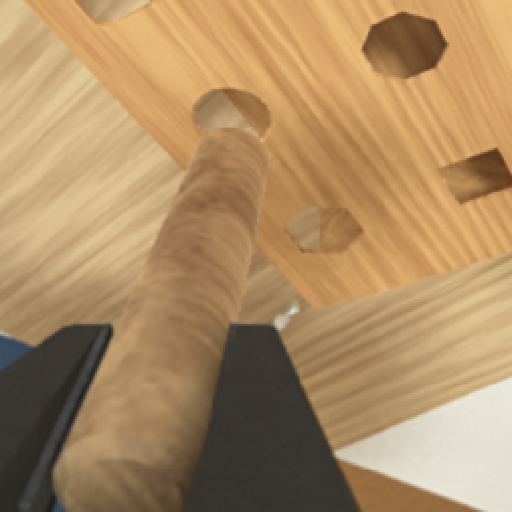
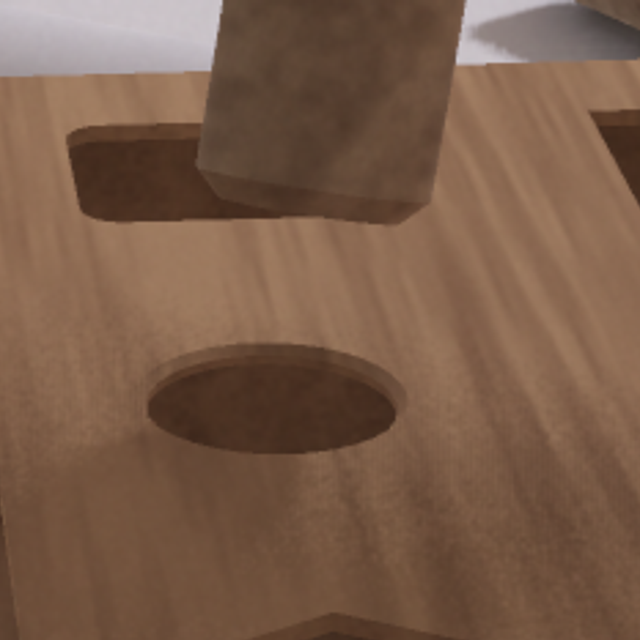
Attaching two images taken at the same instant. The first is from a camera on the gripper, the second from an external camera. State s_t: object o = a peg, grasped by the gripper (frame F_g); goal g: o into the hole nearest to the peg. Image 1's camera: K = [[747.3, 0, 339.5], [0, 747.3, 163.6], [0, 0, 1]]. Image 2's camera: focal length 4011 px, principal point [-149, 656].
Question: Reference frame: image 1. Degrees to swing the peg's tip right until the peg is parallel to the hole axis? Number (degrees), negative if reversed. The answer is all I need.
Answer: -3.6
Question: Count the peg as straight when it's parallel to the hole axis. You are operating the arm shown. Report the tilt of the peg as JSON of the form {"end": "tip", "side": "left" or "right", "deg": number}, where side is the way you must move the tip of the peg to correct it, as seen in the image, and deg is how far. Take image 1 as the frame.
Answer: {"end": "tip", "side": "left", "deg": 3.6}
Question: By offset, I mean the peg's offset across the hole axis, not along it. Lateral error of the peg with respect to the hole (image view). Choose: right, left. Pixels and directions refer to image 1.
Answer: Right
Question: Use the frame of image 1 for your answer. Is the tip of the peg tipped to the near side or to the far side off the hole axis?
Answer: far side
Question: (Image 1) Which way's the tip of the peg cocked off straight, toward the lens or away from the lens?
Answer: Away
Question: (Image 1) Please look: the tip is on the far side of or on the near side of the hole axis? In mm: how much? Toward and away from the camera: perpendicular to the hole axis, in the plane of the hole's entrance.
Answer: near side, 1.5 mm
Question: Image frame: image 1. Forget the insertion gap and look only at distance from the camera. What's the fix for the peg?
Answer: Move it away from the camera.
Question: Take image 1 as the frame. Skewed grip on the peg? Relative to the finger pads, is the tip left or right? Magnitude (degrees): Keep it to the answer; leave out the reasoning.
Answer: 0.0°
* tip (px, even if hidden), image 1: [232, 159]
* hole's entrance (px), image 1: [232, 120]
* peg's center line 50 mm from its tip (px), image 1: [195, 276]
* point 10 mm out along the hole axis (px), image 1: [227, 147]
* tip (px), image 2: [308, 210]
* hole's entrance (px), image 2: [271, 396]
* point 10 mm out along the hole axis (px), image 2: [275, 276]
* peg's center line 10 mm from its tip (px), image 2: [331, 77]
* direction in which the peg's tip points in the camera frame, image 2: [-0.14, 0.97, 0.18]
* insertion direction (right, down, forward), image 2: [0.02, 0.88, 0.47]
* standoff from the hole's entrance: 15.3 mm
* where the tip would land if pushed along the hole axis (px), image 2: [301, 395]
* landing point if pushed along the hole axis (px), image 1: [239, 116]
